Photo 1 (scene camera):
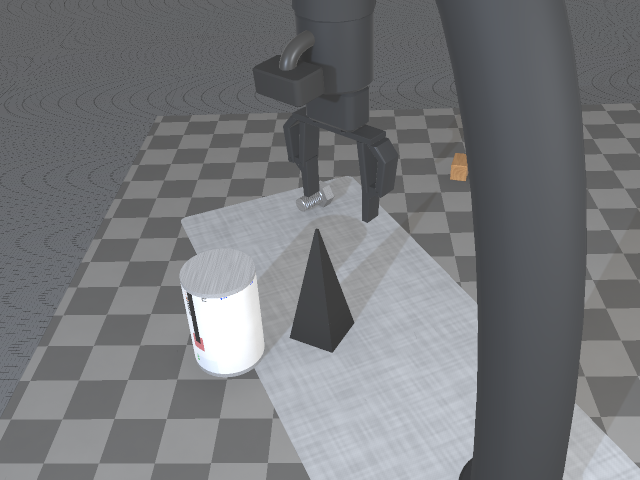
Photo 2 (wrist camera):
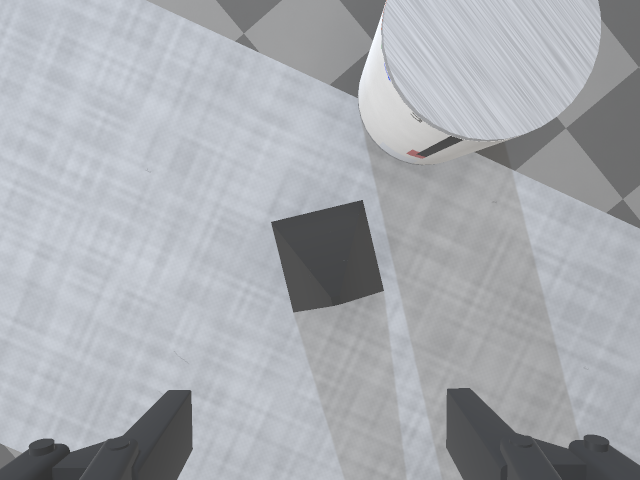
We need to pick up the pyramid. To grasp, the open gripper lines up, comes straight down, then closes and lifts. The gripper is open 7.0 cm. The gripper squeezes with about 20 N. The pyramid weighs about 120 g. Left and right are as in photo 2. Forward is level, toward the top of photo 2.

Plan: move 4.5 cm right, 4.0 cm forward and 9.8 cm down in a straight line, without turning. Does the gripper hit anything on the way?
Yes
